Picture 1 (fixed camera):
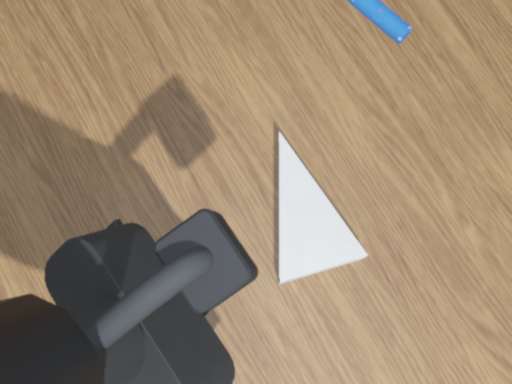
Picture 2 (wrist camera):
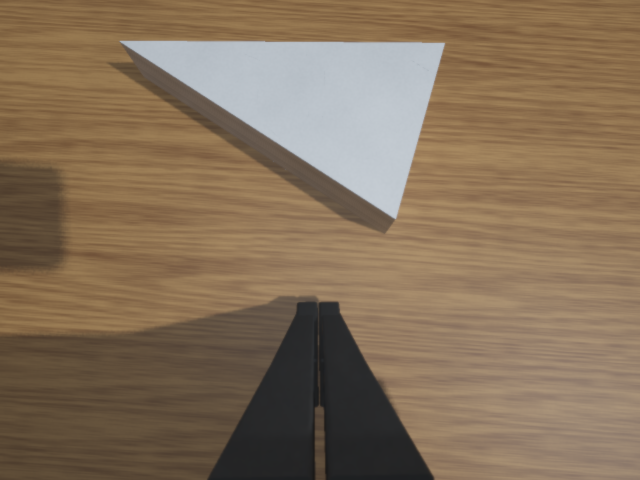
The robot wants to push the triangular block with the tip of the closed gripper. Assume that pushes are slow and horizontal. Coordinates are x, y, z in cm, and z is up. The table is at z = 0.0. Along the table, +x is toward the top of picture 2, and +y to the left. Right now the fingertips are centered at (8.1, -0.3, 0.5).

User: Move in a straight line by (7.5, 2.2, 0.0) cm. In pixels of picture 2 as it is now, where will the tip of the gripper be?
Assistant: (256, 110)

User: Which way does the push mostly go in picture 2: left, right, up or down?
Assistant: up

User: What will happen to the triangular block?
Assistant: It slides, and turns clockwise by about 25° (seen from above).
